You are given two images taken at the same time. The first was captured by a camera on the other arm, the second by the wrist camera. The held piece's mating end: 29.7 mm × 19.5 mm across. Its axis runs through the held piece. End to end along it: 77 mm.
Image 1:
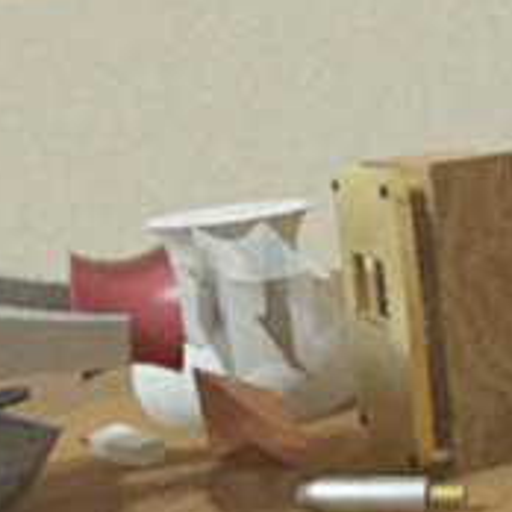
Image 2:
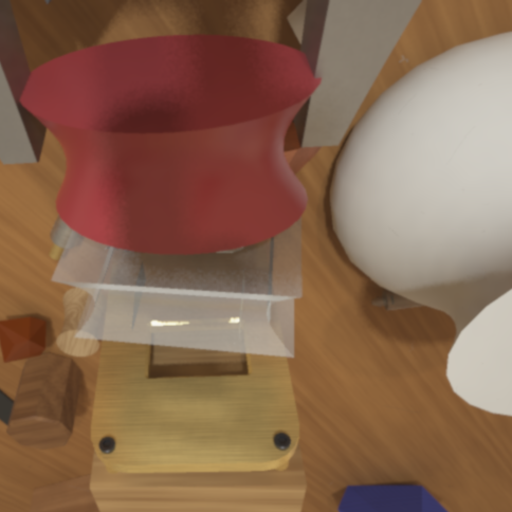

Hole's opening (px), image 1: (369, 290)
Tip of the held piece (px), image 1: (321, 290)
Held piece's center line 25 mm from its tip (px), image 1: (243, 299)
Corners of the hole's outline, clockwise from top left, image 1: (350, 252), (382, 263), (390, 330), (357, 313)
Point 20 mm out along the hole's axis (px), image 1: (309, 300)
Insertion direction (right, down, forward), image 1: [0.97, -0.13, 0.21]
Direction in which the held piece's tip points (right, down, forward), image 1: [0.97, -0.07, 0.23]
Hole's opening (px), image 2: (196, 346)
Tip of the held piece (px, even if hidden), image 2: (191, 320)
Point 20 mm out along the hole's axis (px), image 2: (193, 305)
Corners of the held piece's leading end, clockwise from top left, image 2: (157, 297), (233, 303), (228, 346), (147, 339)
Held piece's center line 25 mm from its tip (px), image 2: (184, 263)
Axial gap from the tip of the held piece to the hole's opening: 16.0 mm
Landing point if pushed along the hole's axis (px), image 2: (193, 353)
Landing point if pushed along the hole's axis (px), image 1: (369, 282)
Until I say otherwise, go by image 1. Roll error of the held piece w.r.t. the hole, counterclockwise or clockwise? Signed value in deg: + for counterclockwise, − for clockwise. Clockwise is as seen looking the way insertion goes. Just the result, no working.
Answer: -9
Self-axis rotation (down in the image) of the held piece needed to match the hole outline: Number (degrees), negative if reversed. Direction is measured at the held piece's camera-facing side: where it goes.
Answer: -9
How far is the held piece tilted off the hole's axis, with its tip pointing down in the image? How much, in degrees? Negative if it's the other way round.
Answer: 3
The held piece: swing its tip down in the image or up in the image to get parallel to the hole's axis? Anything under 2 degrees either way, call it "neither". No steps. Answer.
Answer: Up
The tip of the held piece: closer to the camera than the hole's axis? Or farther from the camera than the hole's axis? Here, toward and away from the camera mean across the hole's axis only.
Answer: Closer
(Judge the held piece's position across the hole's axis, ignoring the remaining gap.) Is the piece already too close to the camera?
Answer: Yes
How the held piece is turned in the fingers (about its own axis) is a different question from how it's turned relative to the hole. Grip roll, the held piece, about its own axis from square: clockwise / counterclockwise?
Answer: Clockwise
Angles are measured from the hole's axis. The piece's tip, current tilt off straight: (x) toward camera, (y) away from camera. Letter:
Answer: y
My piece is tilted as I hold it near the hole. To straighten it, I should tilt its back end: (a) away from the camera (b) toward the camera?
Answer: a
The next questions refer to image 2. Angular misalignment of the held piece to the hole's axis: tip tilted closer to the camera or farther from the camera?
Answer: Farther
